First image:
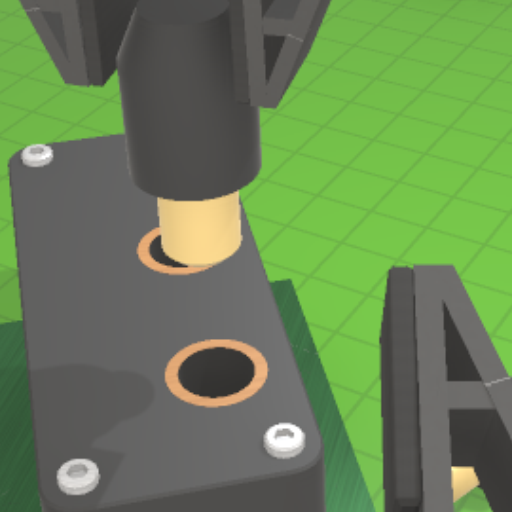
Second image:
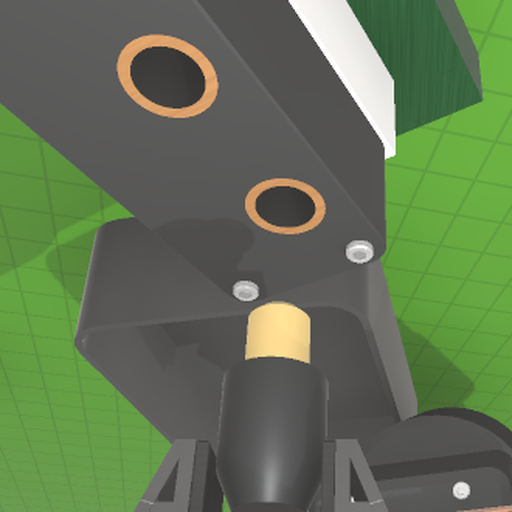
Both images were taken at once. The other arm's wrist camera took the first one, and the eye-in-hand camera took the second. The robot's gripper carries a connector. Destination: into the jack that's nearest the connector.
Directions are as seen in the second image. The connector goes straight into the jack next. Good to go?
Not yet. Move the connector 2 mm toward the viewer. Then guide it straight in.
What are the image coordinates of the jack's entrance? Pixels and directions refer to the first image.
[216, 372]
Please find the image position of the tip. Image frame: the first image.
[202, 250]
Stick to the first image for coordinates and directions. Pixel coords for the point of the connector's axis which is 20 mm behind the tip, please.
[192, 125]
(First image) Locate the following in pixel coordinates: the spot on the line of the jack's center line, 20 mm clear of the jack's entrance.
[207, 262]
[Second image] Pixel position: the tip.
[280, 314]
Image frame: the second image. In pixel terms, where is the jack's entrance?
[285, 207]
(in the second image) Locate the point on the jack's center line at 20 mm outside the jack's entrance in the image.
[280, 294]
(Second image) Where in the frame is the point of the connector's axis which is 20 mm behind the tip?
[274, 414]
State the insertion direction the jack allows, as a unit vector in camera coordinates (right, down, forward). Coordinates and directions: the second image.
[0.00, -0.89, 0.45]
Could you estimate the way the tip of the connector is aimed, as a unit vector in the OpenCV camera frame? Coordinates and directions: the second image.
[0.00, -0.89, 0.45]
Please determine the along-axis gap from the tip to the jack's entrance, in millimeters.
23
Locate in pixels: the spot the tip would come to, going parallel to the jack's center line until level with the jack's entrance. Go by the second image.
[285, 213]
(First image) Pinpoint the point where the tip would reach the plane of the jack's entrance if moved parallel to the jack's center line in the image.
[212, 379]
